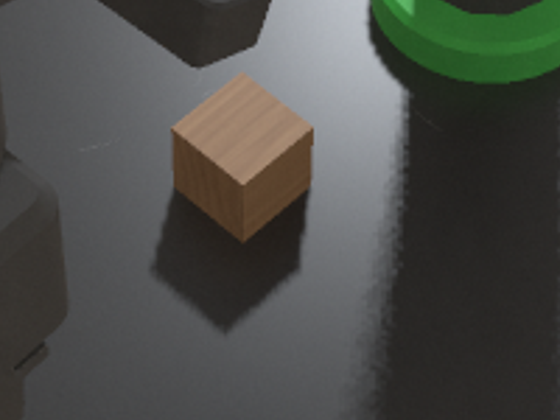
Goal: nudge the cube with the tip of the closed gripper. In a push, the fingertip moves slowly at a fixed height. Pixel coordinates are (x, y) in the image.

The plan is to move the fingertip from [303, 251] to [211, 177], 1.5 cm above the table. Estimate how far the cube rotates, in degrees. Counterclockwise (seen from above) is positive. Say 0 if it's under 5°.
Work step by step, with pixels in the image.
In the image, it goes mostly left.
The center of mass is at [242, 157]. Projected to the push's height, it's at [242, 162].
The push's line passes below the center of mass.
Pushing left, below the center of mass, turns it clockwise.
Answer: -43
